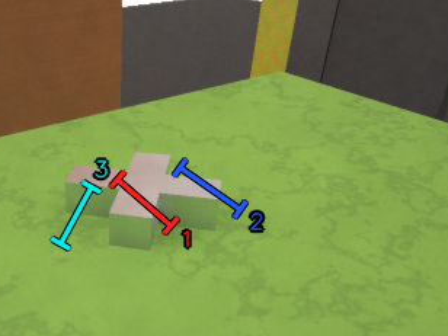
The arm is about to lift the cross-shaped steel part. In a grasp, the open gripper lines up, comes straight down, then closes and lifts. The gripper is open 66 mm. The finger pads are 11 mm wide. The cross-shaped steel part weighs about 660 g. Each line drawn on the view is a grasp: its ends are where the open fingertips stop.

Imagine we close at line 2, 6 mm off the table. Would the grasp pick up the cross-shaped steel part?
No.
